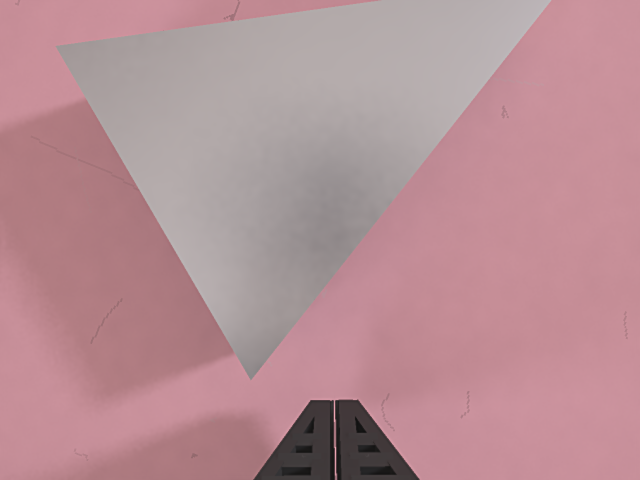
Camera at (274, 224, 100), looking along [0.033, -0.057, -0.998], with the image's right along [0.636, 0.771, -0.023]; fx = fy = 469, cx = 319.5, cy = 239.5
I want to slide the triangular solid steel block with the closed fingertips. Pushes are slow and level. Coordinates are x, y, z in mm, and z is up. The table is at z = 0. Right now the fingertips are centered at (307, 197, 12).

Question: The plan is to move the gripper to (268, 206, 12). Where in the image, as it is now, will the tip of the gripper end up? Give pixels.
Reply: (235, 247)

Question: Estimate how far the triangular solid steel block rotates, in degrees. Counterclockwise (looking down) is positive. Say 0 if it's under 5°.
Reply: -31
